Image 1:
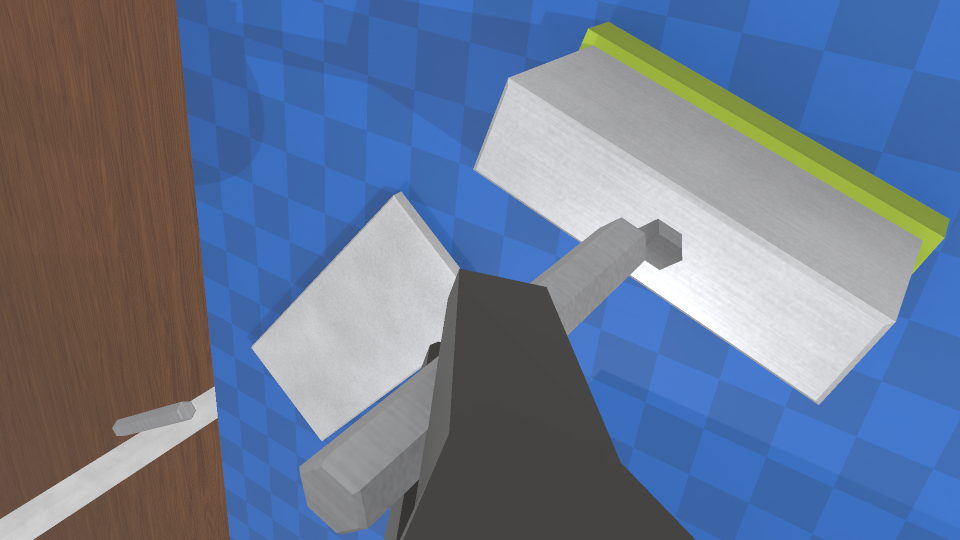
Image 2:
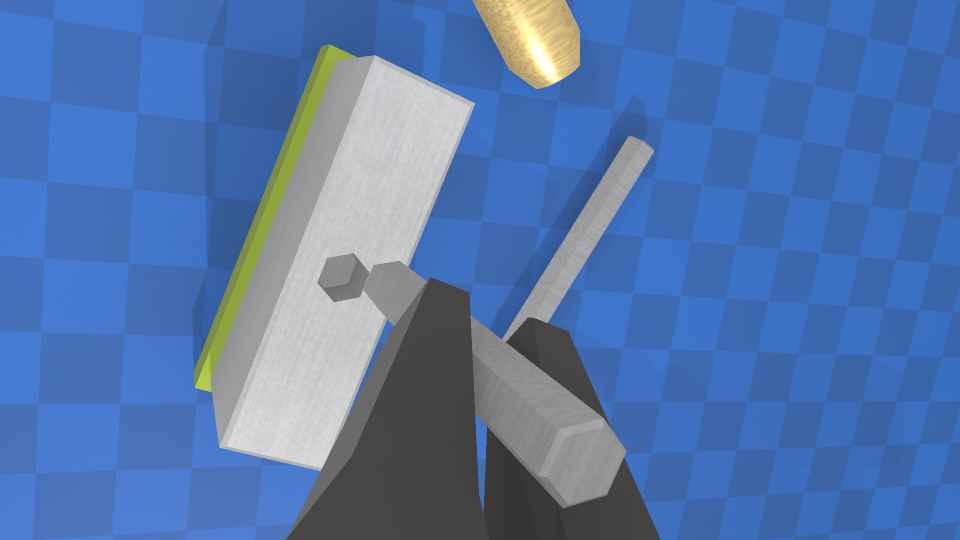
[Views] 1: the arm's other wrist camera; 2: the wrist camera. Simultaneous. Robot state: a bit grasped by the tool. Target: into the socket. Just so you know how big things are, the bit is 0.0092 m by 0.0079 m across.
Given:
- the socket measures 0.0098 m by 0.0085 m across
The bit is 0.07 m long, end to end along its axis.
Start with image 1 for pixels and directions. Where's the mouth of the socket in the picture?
(658, 244)

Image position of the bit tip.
(623, 242)

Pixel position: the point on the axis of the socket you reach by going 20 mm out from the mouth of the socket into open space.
(611, 290)

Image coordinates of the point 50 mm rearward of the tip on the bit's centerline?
(448, 396)

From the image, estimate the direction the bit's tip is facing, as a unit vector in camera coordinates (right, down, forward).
[0.54, -0.38, 0.75]

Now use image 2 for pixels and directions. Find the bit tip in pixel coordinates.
(388, 284)

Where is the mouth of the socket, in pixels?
(343, 277)

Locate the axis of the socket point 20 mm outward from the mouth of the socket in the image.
(368, 305)

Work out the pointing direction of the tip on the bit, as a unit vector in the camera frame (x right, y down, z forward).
[-0.36, -0.22, 0.91]

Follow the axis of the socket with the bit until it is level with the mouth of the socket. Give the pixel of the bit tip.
(371, 268)

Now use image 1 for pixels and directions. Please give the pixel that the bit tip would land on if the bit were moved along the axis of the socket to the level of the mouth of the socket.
(653, 216)

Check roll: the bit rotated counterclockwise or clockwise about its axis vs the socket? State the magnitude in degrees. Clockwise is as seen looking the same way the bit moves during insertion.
Clockwise, 1 degree

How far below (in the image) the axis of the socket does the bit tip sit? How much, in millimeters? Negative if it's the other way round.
-5

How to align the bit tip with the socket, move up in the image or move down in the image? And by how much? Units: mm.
Down, 5 mm

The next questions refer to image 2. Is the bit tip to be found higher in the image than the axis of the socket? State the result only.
Yes

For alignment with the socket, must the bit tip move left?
Yes

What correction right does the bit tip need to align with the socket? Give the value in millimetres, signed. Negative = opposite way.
-5
